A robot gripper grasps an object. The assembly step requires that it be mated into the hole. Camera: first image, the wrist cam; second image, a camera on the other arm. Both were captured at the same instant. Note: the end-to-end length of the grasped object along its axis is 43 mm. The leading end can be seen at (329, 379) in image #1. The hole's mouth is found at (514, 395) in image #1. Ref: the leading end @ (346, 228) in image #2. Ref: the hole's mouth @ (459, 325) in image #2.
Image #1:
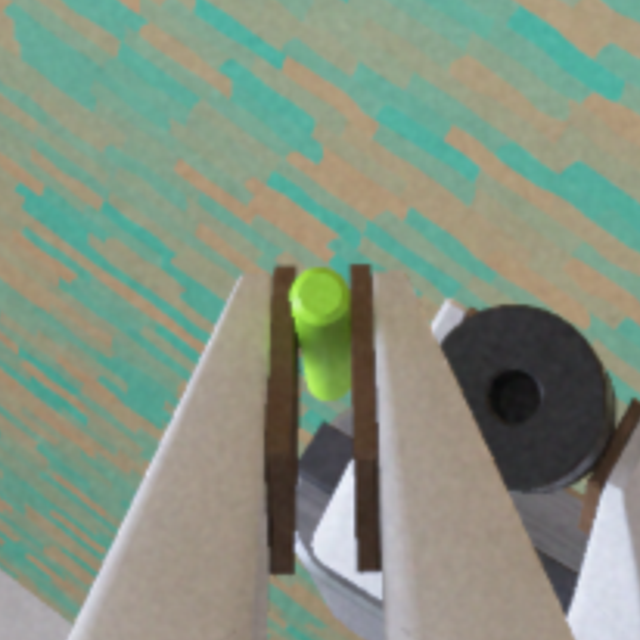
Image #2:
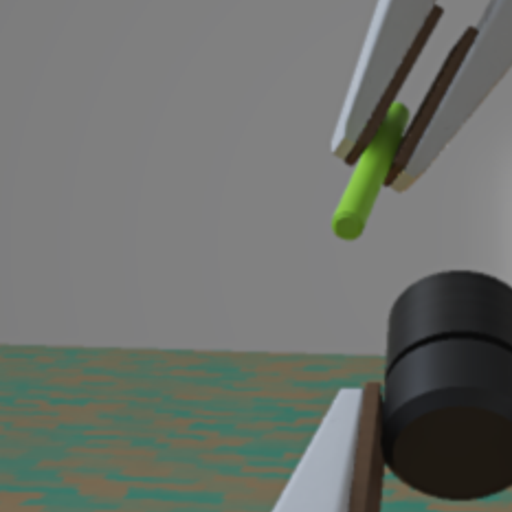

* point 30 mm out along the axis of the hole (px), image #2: (458, 199)
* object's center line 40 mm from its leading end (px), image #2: (394, 120)
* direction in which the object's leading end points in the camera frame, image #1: [0.02, 0.34, 0.94]

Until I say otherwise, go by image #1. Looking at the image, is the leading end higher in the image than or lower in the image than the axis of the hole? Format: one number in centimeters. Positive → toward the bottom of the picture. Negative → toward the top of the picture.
-0.11

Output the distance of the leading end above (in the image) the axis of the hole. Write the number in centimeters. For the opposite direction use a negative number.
0.11

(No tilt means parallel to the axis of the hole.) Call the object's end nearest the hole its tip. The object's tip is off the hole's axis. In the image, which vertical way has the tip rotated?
Down
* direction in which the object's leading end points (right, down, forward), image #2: [-0.11, 0.46, -0.88]
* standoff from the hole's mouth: 1.23 cm

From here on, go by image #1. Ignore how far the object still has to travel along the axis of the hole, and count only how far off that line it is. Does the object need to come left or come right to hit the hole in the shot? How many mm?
Right, 17.3 mm
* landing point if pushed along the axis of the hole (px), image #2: (340, 282)
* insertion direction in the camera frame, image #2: [0.01, 0.60, -0.80]

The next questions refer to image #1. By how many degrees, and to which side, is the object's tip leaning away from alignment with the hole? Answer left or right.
11 degrees, left
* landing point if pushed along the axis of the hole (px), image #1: (352, 388)
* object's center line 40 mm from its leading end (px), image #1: (320, 302)
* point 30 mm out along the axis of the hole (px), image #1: (479, 373)

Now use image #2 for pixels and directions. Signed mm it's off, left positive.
16.2 mm

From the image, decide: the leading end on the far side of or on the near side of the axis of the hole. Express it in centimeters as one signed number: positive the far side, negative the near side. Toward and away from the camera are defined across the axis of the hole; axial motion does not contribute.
-0.63

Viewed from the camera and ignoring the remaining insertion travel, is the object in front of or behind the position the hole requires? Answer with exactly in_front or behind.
in_front
